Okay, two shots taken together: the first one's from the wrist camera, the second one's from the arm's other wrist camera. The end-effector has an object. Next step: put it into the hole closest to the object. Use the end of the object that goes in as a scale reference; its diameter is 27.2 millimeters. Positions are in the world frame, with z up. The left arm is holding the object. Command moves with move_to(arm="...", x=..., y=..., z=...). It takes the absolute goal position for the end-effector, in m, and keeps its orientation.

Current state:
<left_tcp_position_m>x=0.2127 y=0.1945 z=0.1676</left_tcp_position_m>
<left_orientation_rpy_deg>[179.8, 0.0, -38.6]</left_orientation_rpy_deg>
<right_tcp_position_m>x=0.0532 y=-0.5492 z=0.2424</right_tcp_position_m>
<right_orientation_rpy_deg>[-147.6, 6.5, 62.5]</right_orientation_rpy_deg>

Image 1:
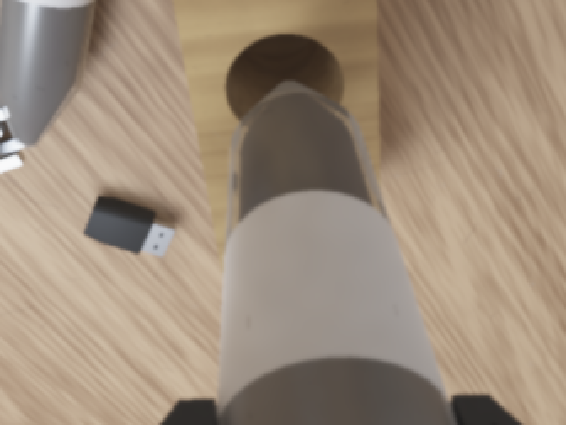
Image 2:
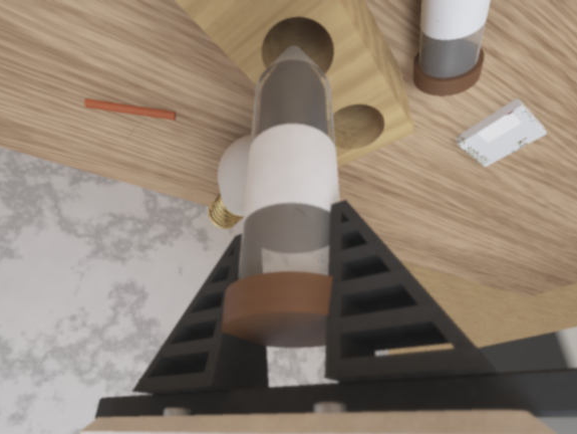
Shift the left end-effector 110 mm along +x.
move_to(arm="left", x=0.3227, y=0.1945, z=0.1676)

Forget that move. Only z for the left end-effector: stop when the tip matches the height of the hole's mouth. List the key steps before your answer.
Now at x=0.2127 y=0.1945 z=0.1676
Move by x=0.0000 y=0.0000 z=-0.0001
x: 0.2127 + 0.0000 = 0.2127
y: 0.1945 + 0.0000 = 0.1945
z: 0.1676 - 0.0001 = 0.1675
Answer: move_to(arm="left", x=0.2127, y=0.1945, z=0.1675)
